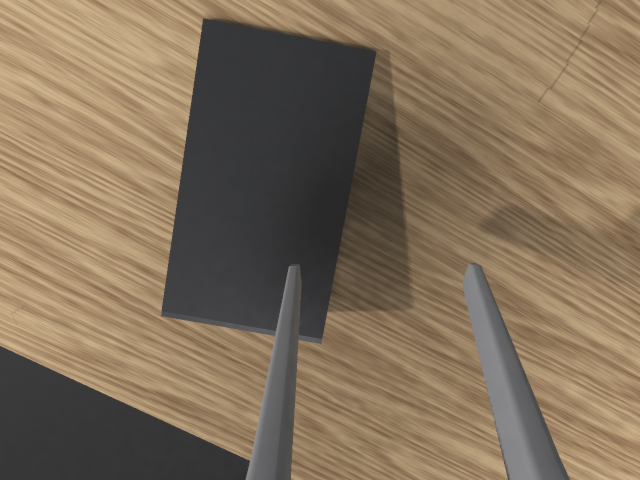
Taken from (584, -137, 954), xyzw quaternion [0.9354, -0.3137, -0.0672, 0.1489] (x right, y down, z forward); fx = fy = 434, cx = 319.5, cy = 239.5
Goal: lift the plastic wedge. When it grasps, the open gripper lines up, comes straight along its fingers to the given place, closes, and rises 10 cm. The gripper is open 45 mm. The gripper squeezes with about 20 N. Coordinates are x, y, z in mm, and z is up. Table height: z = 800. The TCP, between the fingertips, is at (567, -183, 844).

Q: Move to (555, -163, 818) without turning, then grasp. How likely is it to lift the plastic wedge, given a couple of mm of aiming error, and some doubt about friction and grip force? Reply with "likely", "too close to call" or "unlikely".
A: unlikely

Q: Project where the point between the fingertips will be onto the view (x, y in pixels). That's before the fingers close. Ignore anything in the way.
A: (308, 216)

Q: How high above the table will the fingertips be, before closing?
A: 18 mm
